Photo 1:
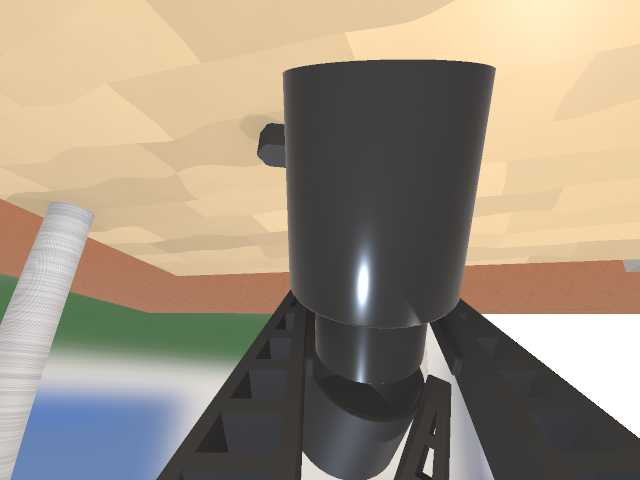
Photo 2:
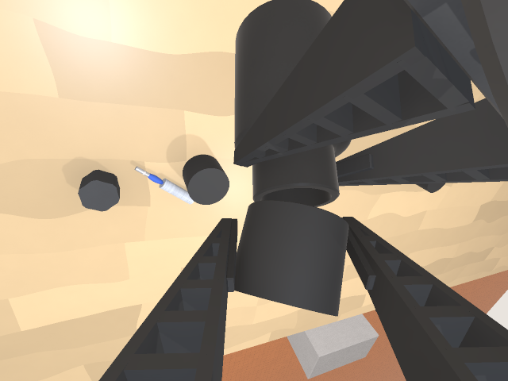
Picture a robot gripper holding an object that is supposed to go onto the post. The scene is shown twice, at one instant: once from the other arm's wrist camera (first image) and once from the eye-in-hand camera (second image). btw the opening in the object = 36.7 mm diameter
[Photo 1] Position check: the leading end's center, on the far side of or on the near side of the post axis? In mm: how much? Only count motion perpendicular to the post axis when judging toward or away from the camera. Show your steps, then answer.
Photo 1: leading end at (367, 366), post at (368, 346)
Photo 2: leading end at (296, 218), post at (295, 199)
Let g be the gap along the axis, d the offset away from photo 1's camera, and s the offset to the right in photo 1
s ≈ 0.0 mm
In photo 1 it looks 6.2 mm out along the axis: 0.8 g - 0.6 d = 6.2
In photo 2 it looks 7.4 mm out along the axis: 0.96 g + 0.23 d + 0.17 s = 7.4
Solving: g = 7.7 mm, d = 0.0 mm
Final answer: 0.0 mm

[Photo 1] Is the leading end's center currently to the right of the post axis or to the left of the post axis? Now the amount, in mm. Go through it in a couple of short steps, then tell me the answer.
Leading end at (367, 366), post at (368, 346)
Gap along the axis ≈ 7.8 mm
Pushed straight on, it lands at (368, 346)
Its miss has a component of 0.1 px left
Scale that way ≈ 3.09 px/mm
Offset = 0.1 / 3.09 = 0.0 mm
Final answer: 0.0 mm

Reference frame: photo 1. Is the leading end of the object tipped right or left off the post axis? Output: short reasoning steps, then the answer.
Leading end at (367, 366)
30 mm back along its center line: (346, 421)
If it were straight, that would be at (363, 432)
The difference has a component of 18.1 px left
At about 2.73 px/mm, that's 18.1 / 2.73 = 6.6 mm
Its back end leans asin(6.6 / 30) = 13° that way, so its leading end points right
Final answer: right

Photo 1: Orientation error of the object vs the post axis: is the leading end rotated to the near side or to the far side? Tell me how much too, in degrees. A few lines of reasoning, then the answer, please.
Leading end at (367, 366)
30 mm back along its center line: (346, 421)
If it were straight, that would be at (363, 432)
The difference has a component of 7.2 px to the far side
At about 2.28 px/mm, that's 7.2 / 2.28 = 3.2 mm
Its back end leans asin(3.2 / 30) = 6° that way, so its leading end points to the near side
Final answer: 6° to the near side
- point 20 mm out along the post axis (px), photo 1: (365, 394)
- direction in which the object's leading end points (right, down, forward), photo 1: [0.20, -0.86, -0.46]
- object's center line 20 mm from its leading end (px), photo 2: (287, 269)
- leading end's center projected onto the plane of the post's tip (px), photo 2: (295, 199)
